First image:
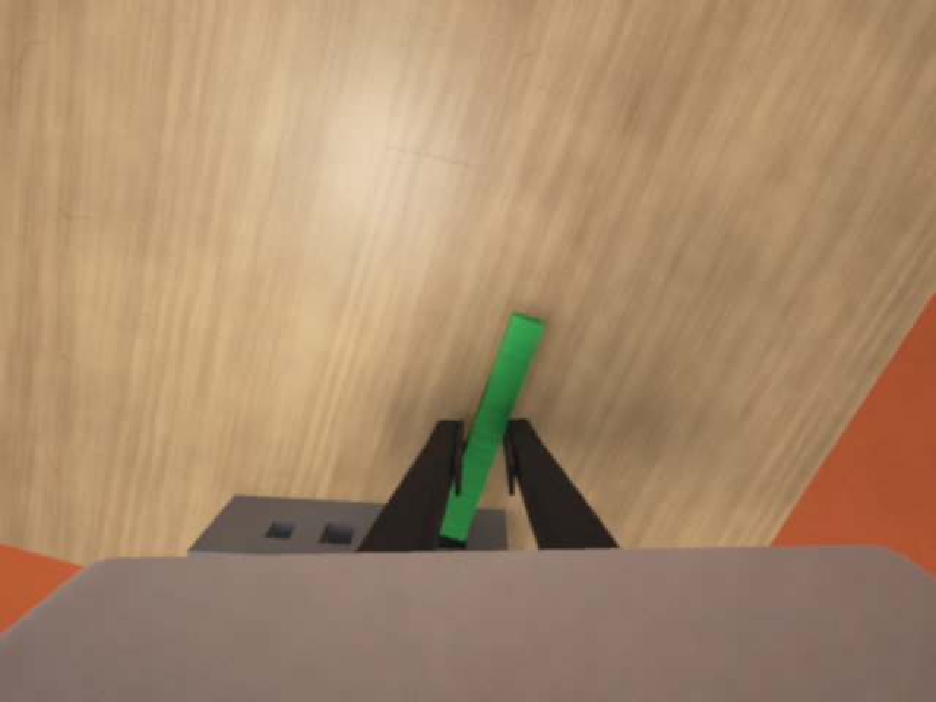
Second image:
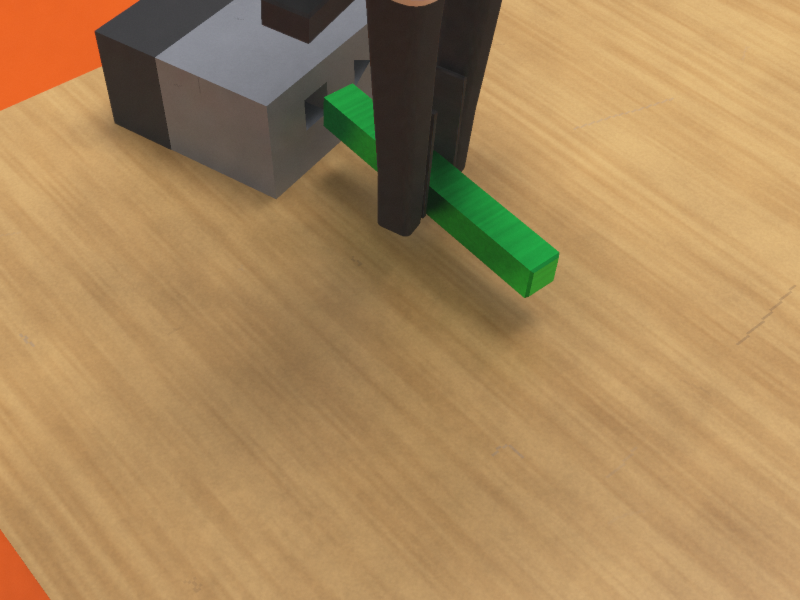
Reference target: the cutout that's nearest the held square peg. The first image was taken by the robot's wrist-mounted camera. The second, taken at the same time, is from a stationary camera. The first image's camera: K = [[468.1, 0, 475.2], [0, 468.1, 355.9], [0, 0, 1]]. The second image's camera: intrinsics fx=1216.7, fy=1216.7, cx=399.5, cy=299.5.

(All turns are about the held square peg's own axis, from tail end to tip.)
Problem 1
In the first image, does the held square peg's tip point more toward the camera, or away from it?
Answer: Away
